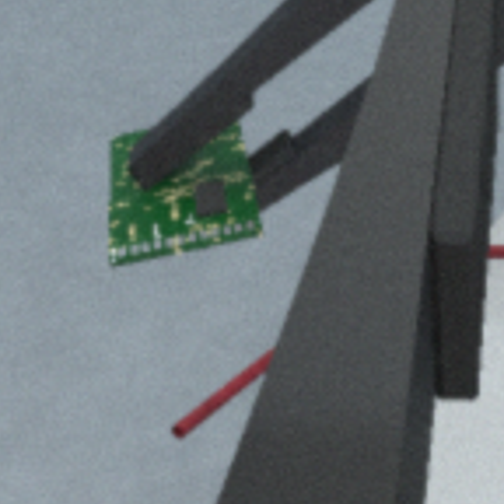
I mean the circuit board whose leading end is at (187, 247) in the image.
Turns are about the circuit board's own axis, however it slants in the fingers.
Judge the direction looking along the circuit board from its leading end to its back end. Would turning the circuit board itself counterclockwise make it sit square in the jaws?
yes
